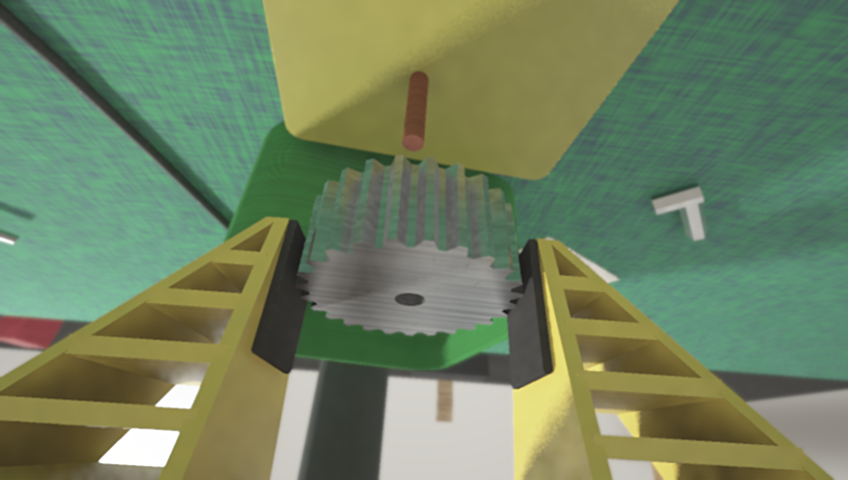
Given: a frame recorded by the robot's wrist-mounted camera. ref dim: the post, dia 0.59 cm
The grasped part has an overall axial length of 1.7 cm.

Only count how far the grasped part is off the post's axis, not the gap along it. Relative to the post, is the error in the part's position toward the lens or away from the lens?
Toward the lens

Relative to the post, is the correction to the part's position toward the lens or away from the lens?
Away from the lens

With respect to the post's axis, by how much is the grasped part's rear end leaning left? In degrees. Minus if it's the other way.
-1.3

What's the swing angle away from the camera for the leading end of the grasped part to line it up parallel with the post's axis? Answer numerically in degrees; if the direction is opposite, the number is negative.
-2.7

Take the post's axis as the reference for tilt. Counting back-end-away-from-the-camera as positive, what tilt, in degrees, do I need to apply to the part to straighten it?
2.7 degrees

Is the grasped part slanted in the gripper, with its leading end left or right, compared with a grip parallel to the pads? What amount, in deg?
1.3° left

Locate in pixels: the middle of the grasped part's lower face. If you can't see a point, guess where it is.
(413, 227)

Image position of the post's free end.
(413, 143)

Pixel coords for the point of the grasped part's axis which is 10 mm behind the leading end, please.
(411, 267)

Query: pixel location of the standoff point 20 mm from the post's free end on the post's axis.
(407, 203)

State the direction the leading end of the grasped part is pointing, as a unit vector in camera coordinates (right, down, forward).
[0.03, -0.84, 0.55]

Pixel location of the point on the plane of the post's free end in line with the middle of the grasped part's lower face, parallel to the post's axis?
(421, 137)
